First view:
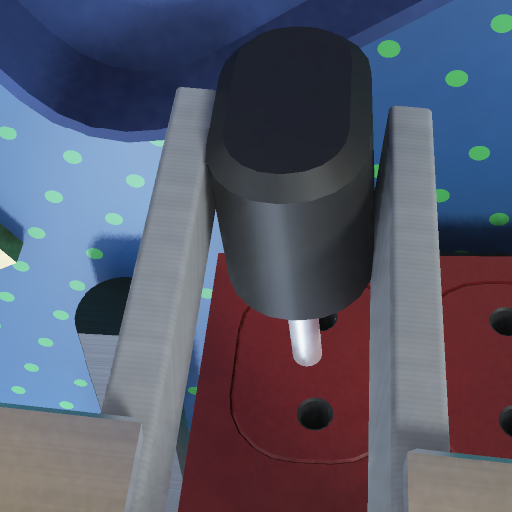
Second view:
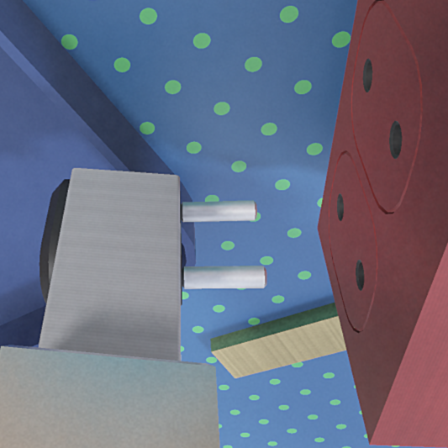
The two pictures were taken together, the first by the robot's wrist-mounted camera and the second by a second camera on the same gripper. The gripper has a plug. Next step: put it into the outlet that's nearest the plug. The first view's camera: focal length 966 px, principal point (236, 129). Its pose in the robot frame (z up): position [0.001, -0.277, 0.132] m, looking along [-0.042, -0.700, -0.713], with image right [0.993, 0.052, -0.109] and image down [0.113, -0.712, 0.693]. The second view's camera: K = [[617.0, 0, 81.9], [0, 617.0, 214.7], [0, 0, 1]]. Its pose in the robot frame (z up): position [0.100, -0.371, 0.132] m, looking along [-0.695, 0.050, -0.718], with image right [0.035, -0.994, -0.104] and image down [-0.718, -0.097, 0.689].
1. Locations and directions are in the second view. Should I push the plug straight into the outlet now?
Yes. It's lined up and straight, so slide it straight in.
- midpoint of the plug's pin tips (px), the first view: (311, 303)
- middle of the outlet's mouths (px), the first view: (318, 363)
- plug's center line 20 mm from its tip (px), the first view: (302, 219)
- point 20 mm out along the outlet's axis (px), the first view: (310, 291)
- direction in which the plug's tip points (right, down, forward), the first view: [0.12, 0.72, 0.68]
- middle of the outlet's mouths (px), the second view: (349, 239)
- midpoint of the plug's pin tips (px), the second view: (260, 241)
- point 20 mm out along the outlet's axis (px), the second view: (247, 241)
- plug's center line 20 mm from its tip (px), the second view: (162, 243)
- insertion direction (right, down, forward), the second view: [0.99, -0.02, -0.17]
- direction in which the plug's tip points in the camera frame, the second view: [0.99, -0.03, -0.17]
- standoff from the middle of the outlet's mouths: 17.3 mm
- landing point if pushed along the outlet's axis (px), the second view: (349, 240)
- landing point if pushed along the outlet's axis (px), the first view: (317, 364)
